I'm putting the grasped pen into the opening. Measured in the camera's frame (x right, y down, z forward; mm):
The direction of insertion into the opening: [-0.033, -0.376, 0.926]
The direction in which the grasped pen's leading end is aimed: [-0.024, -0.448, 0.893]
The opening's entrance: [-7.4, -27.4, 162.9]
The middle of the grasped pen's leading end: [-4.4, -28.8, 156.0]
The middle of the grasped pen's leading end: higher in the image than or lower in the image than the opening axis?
Higher

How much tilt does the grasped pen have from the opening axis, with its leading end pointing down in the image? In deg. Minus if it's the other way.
-5

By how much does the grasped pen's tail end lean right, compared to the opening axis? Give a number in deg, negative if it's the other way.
0

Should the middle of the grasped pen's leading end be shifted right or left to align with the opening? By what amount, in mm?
2.8 mm left
